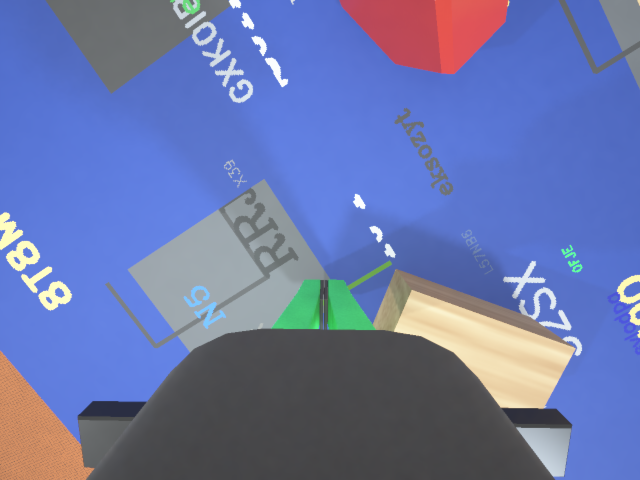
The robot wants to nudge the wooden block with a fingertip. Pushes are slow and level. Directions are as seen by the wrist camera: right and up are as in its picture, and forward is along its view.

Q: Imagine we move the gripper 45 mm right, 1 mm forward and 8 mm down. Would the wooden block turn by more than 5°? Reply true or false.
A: true

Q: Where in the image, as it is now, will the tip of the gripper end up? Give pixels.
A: [419, 311]
